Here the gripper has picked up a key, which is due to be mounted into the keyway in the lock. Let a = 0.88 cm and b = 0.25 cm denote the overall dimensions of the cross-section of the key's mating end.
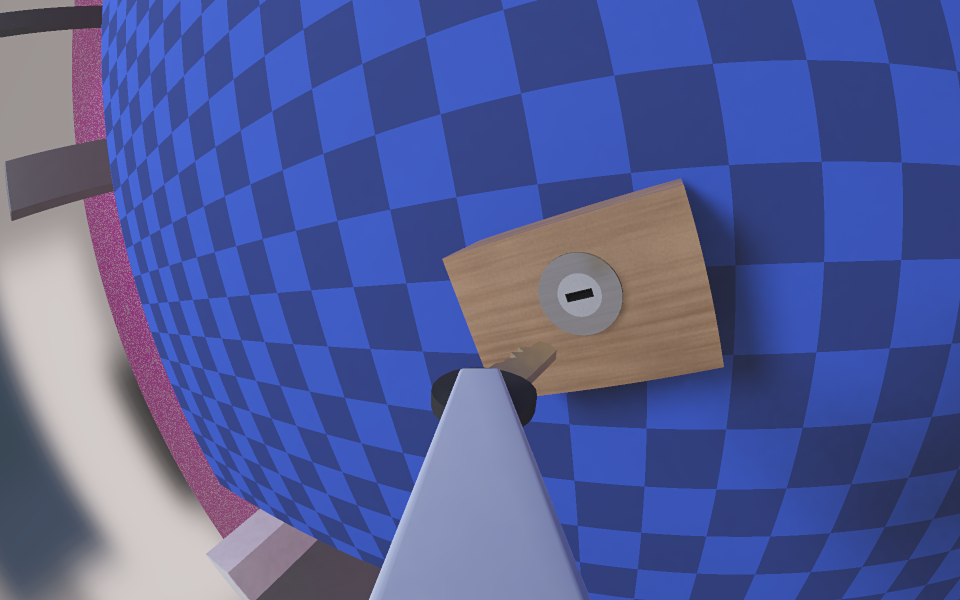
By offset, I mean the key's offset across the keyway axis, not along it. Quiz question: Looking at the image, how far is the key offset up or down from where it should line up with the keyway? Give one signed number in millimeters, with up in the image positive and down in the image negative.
-1.8 mm
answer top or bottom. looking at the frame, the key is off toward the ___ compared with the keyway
bottom
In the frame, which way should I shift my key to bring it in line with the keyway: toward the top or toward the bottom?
top
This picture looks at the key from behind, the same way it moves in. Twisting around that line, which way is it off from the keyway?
Clockwise.
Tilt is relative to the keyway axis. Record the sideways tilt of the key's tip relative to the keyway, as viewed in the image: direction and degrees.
Right, 4°
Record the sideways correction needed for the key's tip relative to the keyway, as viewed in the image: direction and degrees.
Left, 4°
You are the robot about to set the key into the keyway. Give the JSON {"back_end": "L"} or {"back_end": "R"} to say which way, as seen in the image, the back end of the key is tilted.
{"back_end": "L"}
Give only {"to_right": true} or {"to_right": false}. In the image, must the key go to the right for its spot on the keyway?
{"to_right": true}
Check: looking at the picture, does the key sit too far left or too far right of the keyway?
Too far left
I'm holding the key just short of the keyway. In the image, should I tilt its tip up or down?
Up
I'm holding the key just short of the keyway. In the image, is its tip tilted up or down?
Down
